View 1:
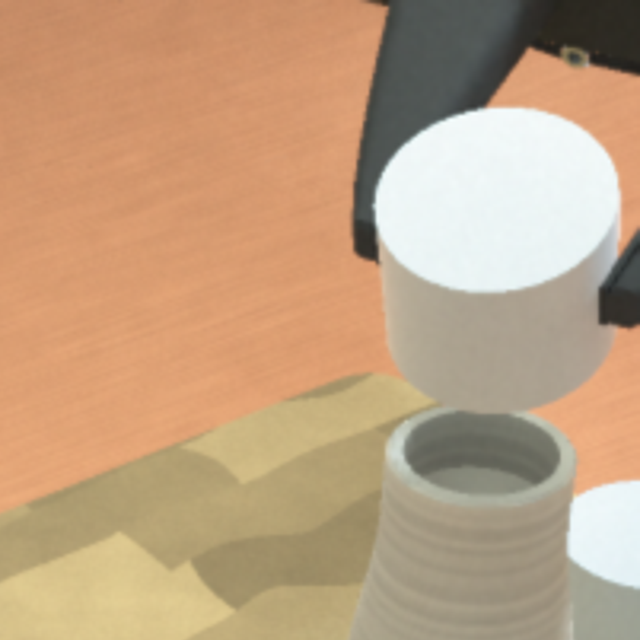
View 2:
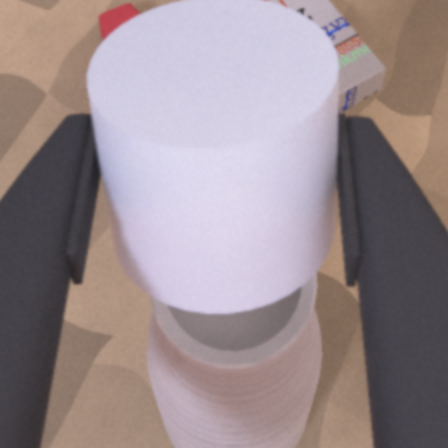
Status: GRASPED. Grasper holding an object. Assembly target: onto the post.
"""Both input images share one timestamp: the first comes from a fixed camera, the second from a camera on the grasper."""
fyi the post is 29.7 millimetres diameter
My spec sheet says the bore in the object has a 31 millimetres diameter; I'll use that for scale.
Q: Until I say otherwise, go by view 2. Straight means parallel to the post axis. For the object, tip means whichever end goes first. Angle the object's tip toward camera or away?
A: away
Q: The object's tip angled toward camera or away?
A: toward
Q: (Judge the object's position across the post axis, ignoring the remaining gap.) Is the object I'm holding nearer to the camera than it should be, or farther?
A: It's farther than it should be.
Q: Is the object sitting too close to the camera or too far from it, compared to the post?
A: Too far
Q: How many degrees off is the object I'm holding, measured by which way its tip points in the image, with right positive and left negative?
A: 2°
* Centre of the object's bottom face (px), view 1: (500, 324)
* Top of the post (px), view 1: (481, 452)
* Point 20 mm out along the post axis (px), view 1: (492, 344)
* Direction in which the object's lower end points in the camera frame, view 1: [0.26, 0.50, 0.83]
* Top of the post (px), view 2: (233, 277)
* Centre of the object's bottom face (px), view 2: (224, 220)
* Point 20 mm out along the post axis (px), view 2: (232, 234)
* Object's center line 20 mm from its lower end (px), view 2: (217, 119)
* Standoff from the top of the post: 24 mm
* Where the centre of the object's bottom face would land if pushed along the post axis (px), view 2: (226, 273)
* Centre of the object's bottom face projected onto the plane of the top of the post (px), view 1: (486, 456)
